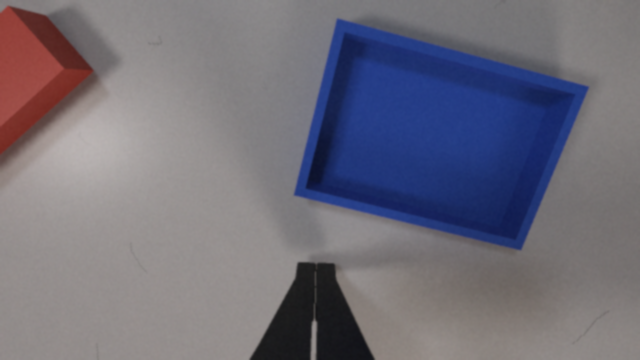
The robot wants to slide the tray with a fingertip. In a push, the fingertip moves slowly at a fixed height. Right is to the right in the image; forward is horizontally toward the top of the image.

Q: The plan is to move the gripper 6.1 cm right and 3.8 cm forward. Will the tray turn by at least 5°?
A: Yes

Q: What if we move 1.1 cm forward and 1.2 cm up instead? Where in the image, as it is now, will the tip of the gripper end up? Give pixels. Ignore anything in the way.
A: (315, 260)

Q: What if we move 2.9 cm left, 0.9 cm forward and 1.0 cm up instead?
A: (248, 262)
